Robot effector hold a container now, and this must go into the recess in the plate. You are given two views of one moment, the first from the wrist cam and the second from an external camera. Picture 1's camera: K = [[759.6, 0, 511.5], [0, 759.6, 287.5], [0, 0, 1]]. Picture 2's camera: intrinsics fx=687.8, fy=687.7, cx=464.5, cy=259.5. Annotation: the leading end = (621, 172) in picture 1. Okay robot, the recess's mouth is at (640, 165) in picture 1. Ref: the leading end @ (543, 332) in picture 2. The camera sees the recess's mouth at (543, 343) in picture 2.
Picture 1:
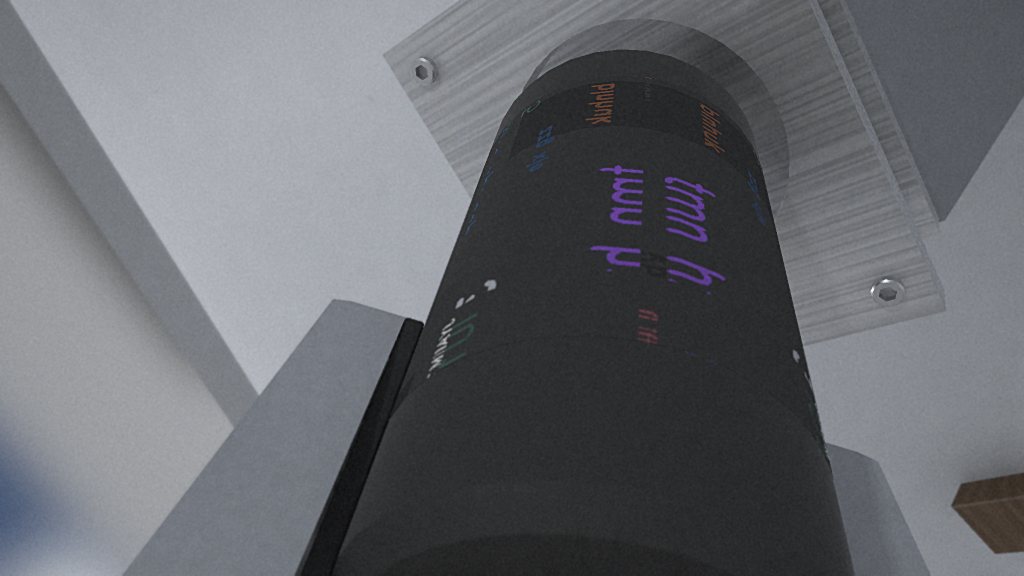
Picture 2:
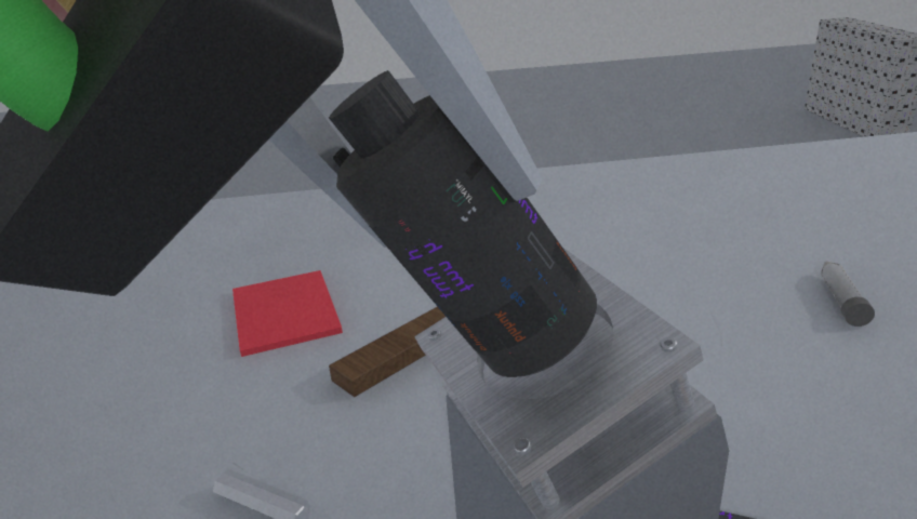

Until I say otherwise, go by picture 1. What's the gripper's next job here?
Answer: Swing the container's back end 15° left and 5° toward the top of the picture, pivoting on its leading end. Then push it straight in.
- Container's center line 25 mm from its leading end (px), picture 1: (613, 277)
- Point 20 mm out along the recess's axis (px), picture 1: (596, 224)
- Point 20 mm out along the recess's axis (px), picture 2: (521, 292)
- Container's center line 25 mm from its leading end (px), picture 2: (494, 269)
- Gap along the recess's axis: 4.5 mm
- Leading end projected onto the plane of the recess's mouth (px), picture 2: (548, 343)
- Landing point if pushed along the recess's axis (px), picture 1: (630, 160)
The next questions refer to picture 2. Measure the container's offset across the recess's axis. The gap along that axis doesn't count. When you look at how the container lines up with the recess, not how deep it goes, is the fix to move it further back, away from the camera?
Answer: Yes
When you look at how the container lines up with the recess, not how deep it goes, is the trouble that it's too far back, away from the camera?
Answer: No
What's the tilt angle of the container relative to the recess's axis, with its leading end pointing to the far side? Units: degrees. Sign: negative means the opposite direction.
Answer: -9
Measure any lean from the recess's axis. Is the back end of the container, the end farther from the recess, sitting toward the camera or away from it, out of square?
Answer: Away from it
